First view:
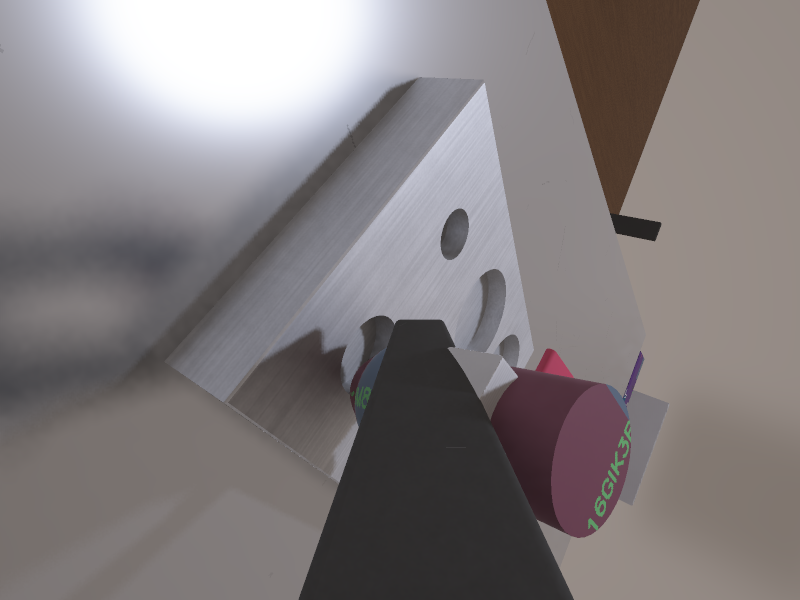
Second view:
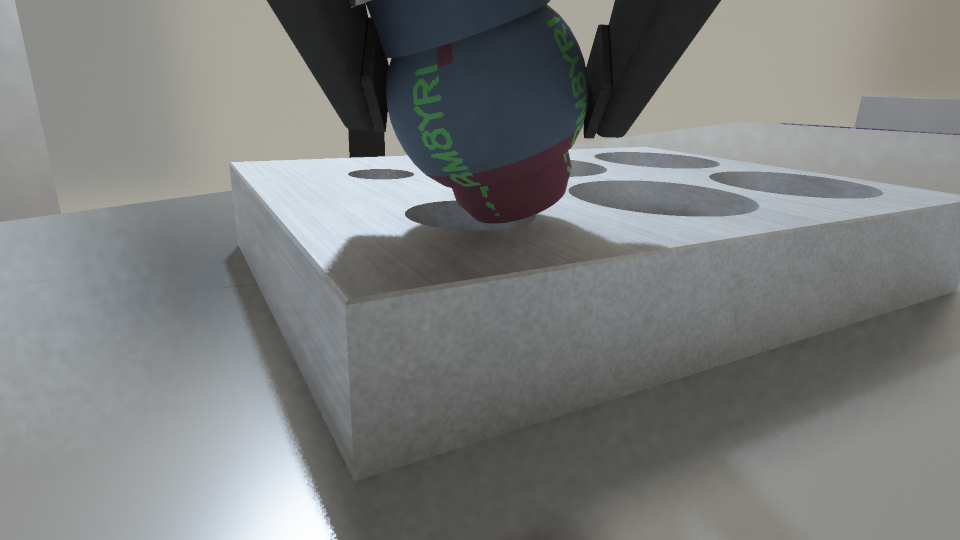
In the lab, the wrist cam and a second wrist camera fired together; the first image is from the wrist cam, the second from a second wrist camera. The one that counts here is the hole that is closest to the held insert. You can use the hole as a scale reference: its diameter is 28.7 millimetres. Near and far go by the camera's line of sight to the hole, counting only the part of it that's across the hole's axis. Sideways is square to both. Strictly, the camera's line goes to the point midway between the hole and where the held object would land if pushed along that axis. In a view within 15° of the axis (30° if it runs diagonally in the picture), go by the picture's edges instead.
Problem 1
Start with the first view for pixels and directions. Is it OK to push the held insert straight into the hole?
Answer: Not yet. Tilt the held insert's tail end 6° down in the image and 21° away from the camera, pivoting on its tip. Move the held insert 9.0 mm up in the image and 5.5 mm towards the camera. Then push it straight in.
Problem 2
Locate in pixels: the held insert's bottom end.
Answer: (375,388)
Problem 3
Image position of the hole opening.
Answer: (370,356)
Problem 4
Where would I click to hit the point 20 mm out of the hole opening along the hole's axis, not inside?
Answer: (418,378)
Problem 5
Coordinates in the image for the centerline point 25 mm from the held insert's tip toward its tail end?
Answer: (424,404)
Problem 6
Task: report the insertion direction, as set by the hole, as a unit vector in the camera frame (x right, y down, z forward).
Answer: [-0.79, -0.29, 0.54]
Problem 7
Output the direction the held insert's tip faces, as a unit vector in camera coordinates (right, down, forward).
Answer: [-0.63, -0.04, 0.77]
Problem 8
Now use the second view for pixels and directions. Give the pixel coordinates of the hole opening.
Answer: (470,213)
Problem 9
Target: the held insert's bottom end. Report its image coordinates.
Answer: (518,199)
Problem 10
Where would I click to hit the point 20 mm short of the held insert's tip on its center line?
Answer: (491,109)
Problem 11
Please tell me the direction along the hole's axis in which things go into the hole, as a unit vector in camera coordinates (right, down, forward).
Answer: [-0.03, 0.95, 0.32]
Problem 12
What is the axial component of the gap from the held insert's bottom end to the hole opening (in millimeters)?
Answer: 4.0
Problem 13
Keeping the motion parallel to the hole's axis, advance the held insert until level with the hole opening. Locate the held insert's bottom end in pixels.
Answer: (517,217)
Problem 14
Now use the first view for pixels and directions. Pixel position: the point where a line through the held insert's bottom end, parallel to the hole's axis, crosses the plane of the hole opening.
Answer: (367,384)
